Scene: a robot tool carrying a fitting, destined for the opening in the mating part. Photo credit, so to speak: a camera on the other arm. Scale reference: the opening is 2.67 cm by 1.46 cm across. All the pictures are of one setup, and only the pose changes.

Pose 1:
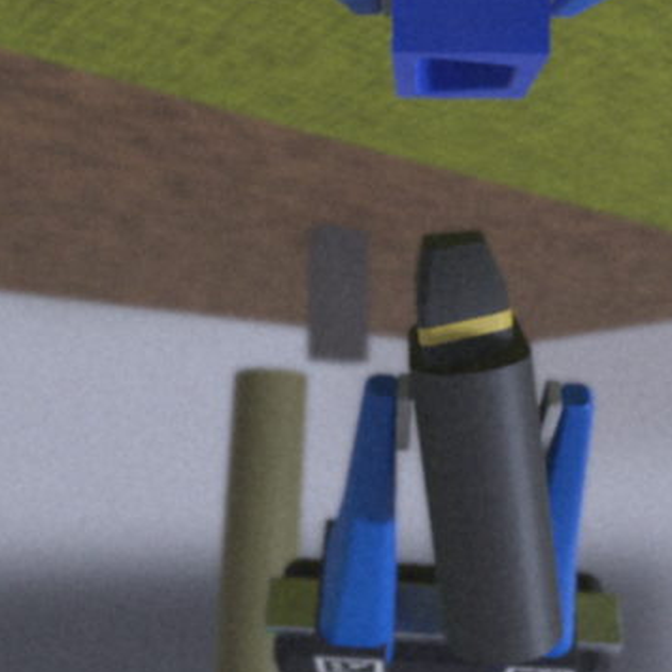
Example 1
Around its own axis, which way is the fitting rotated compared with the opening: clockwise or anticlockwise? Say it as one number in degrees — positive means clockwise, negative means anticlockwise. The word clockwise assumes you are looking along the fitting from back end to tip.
0
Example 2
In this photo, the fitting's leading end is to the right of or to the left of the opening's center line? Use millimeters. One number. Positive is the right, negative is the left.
-1.5
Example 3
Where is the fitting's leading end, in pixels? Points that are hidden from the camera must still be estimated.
[453, 238]
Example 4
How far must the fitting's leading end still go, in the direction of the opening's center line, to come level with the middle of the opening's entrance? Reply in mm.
25.3 mm

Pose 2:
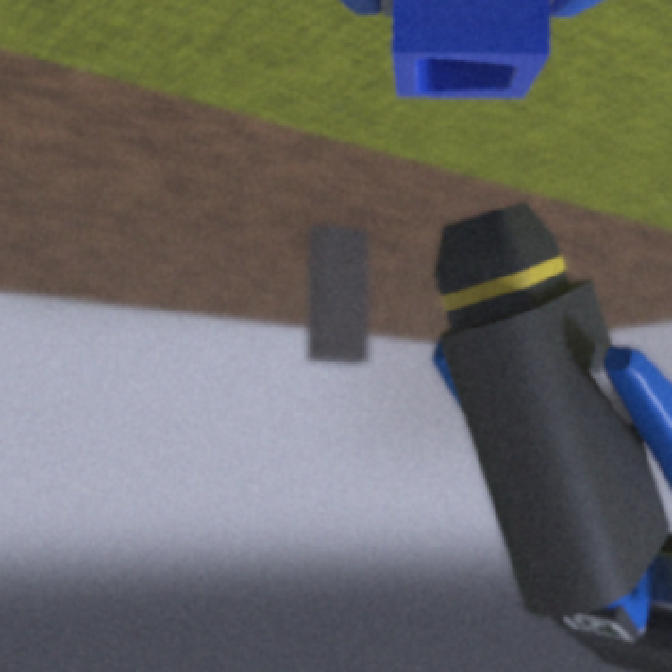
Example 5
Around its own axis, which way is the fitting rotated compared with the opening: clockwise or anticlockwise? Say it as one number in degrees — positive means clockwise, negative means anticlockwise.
-30
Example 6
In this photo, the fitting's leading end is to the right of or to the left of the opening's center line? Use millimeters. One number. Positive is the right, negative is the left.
4.0
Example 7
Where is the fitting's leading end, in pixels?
[488, 212]
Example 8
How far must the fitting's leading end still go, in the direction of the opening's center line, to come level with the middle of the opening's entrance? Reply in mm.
20.6 mm

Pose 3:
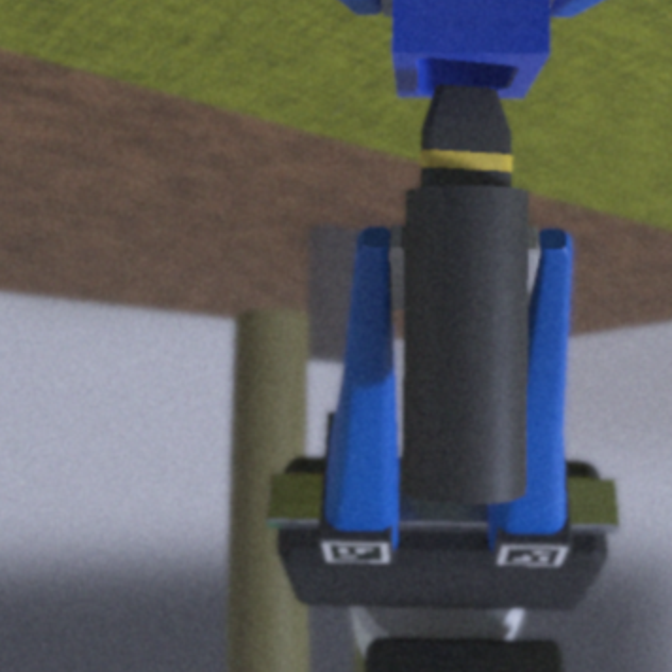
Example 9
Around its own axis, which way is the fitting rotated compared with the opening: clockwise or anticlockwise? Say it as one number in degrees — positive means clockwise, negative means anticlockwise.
0
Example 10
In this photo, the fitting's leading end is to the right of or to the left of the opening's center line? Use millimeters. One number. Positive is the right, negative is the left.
0.0
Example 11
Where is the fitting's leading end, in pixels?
[464, 95]
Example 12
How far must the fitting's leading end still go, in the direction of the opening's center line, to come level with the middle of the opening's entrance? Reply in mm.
2.8 mm

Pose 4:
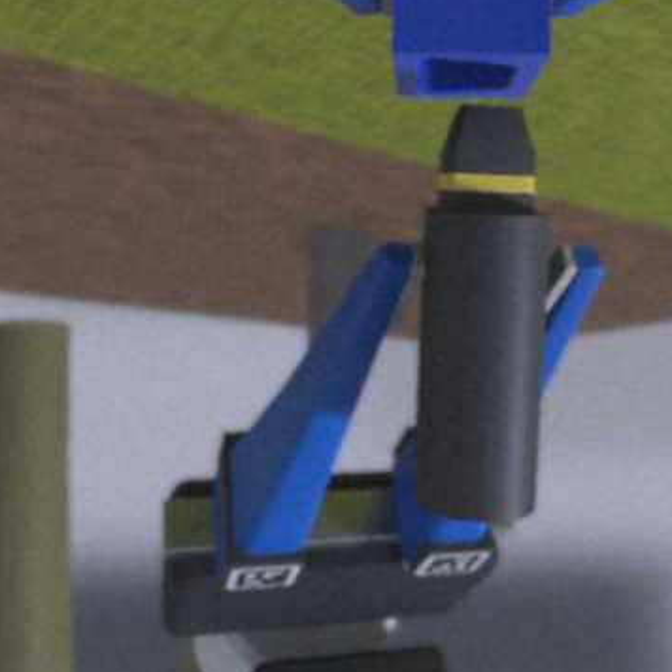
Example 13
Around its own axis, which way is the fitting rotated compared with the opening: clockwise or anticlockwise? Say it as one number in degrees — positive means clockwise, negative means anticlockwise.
1
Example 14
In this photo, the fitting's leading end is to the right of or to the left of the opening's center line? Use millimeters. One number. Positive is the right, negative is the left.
3.7
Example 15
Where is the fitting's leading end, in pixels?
[488, 109]
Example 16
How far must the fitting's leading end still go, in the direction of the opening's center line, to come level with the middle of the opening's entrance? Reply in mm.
5.0 mm

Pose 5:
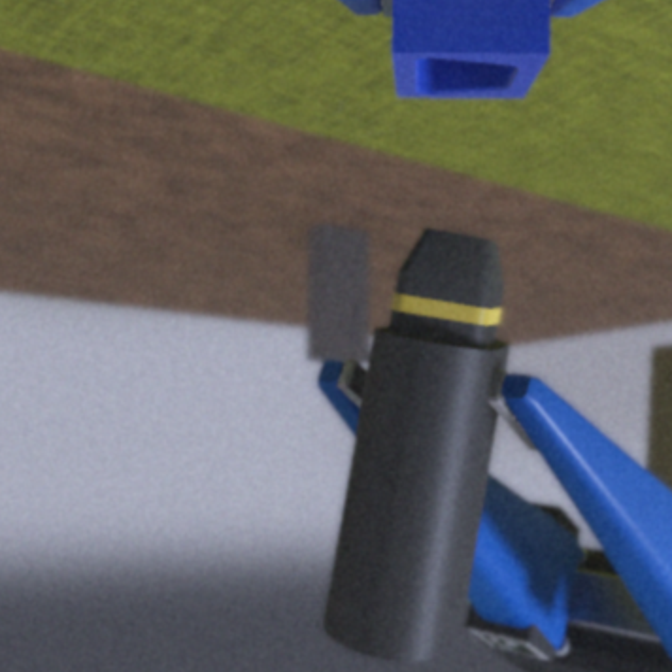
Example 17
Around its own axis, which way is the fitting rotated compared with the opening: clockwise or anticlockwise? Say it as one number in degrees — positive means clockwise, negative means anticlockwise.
-12
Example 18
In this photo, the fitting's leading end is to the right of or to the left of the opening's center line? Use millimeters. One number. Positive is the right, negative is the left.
0.1
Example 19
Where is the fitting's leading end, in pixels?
[464, 235]
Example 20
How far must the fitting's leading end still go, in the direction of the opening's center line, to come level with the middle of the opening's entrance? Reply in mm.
24.7 mm

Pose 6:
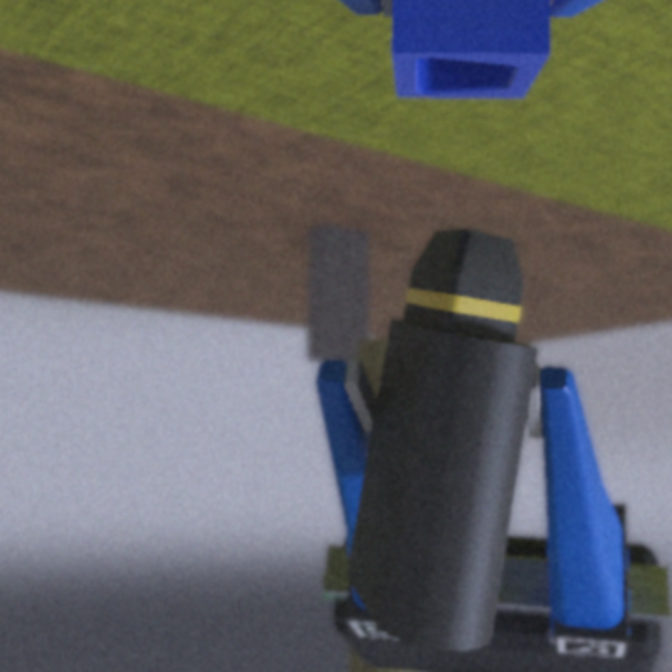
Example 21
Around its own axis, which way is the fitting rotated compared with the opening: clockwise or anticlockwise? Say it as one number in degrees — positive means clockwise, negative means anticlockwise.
15
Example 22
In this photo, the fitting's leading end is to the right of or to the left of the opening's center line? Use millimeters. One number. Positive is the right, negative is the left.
2.0
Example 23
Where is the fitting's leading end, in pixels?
[476, 234]
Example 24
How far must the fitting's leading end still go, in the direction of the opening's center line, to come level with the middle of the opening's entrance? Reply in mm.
24.3 mm

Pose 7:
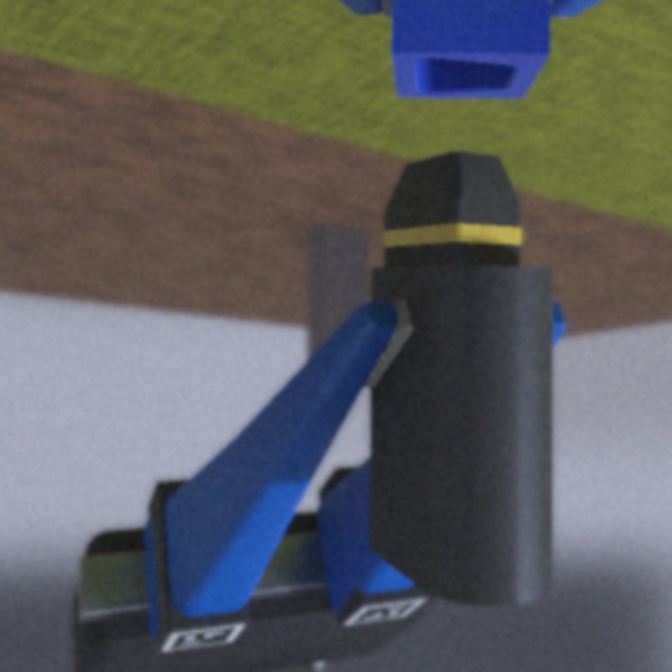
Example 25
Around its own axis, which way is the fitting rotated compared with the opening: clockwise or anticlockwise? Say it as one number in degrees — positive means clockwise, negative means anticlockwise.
24
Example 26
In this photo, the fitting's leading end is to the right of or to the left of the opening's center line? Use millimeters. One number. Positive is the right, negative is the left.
-1.2
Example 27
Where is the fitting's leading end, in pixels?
[456, 159]
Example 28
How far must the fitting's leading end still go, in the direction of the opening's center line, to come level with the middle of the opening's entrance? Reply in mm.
13.8 mm

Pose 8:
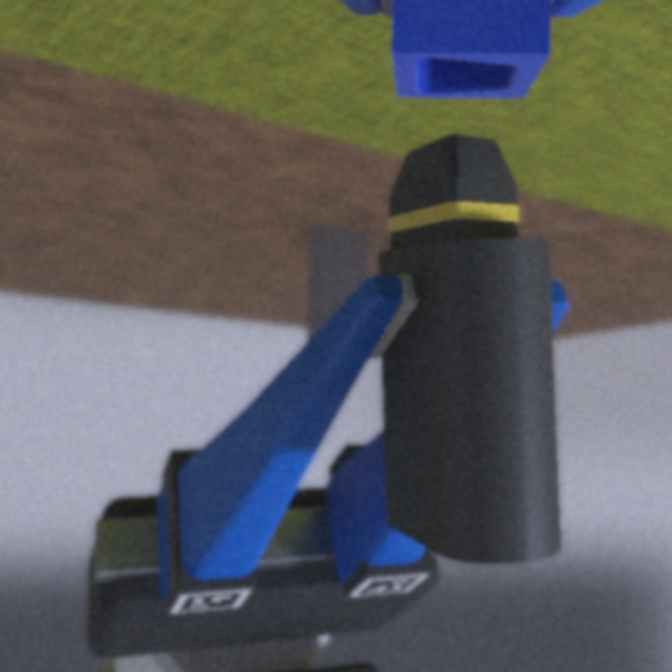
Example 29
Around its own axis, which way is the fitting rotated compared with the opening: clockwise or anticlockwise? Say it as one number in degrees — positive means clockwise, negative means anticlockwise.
22
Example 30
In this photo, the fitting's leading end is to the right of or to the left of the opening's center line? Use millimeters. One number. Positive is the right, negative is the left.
-1.5
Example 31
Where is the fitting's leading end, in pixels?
[454, 144]
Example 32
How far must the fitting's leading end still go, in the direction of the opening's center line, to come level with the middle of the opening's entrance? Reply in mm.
10.7 mm
